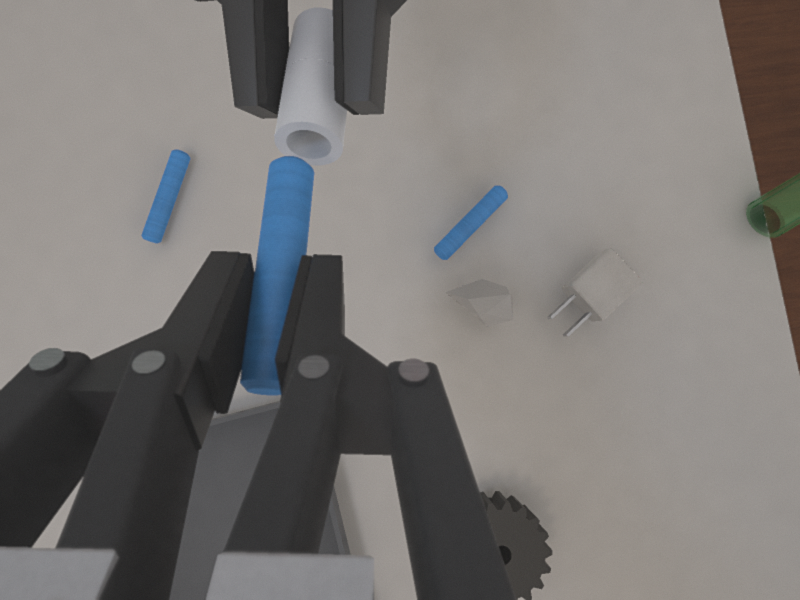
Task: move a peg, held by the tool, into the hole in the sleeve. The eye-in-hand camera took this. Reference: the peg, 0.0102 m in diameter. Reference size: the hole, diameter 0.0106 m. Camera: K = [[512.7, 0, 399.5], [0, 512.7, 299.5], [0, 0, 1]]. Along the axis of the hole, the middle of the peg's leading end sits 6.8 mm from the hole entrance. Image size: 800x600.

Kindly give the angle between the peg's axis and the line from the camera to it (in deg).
56°
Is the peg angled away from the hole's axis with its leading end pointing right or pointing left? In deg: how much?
Left, 2°
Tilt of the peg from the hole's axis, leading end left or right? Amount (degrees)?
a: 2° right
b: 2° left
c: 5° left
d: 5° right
b
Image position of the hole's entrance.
(308, 144)
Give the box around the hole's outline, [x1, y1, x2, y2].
[286, 129, 331, 158]
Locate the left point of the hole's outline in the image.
(286, 140)
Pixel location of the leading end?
(292, 165)
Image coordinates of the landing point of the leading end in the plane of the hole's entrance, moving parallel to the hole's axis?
(296, 141)
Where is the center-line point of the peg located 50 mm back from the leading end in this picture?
(267, 382)
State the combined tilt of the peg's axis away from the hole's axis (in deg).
2°
